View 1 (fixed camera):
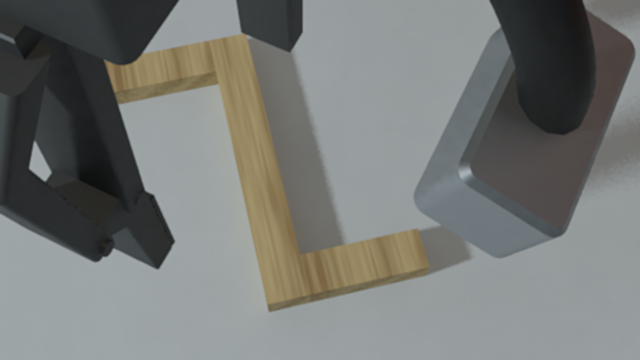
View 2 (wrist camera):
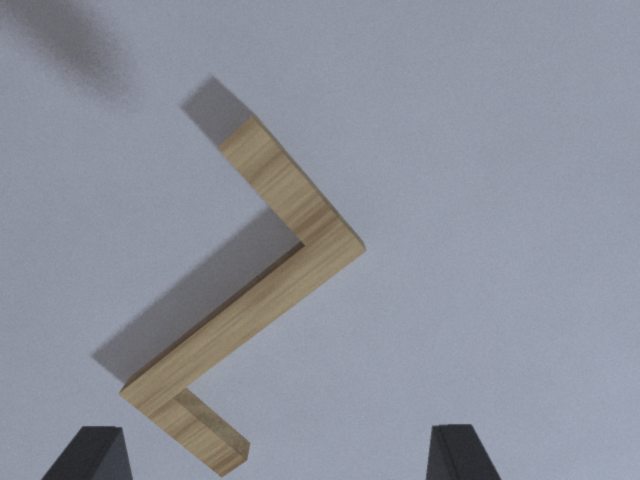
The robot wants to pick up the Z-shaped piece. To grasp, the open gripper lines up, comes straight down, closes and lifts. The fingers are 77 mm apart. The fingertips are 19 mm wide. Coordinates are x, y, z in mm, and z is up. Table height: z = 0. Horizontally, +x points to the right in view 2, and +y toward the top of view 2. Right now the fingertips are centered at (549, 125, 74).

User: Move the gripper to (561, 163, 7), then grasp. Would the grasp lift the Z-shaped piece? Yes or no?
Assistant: Yes

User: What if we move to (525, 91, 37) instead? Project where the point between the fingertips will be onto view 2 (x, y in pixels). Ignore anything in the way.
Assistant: (226, 440)

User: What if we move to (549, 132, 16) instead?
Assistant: (291, 314)

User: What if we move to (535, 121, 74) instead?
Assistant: (225, 464)

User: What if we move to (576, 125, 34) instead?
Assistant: (365, 359)
